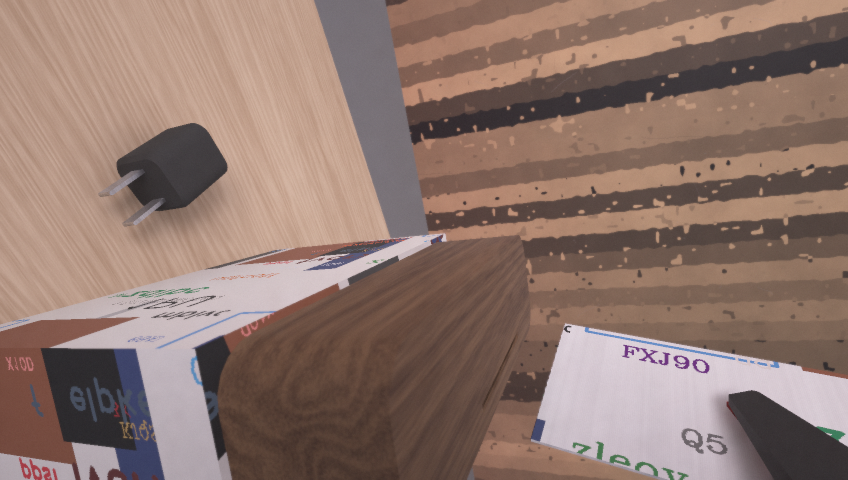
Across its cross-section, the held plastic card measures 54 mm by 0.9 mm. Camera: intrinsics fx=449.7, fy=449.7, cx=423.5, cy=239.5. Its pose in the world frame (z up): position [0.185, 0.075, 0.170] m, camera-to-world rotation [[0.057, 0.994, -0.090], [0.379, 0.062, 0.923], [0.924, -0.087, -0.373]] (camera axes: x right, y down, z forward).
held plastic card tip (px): (549, 373)
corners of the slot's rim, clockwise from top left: (516, 334), (517, 338), (484, 409), (483, 403)
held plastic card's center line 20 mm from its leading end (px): (617, 389)
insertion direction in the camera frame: [-0.92, 0.09, 0.37]
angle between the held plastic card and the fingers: 64.6°
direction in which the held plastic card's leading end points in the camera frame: [-0.90, -0.11, 0.42]
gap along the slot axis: 13.5 mm
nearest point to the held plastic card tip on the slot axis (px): (546, 366)
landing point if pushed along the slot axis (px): (508, 372)
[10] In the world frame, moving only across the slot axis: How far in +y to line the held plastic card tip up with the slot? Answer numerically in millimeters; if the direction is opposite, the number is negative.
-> -6.3
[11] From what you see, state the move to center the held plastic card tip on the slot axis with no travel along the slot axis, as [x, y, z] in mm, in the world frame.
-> [-3.6, -6.3, 0.0]
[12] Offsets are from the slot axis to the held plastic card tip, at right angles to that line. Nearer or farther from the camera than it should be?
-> farther
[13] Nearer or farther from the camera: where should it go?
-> nearer
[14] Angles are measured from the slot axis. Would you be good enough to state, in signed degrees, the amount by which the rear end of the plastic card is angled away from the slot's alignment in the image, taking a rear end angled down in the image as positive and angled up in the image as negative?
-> +11.7°
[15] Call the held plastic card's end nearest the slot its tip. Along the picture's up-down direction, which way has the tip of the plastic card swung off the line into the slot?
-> Upward
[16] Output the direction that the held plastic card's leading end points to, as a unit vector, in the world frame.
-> [-0.20, 0.04, -0.98]
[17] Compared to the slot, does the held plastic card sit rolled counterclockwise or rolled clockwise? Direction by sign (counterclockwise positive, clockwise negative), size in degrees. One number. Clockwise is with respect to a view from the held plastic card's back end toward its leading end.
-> +17.1
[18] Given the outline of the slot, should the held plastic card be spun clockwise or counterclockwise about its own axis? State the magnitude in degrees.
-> 17.1° clockwise
